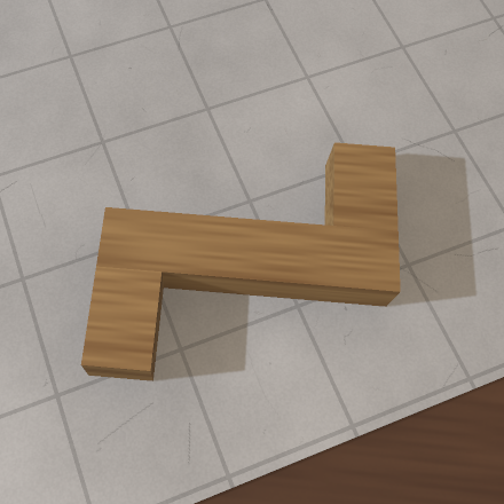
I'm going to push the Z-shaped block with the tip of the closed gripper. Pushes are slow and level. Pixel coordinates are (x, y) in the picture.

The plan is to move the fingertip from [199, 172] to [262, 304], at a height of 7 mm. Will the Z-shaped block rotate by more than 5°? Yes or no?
Yes
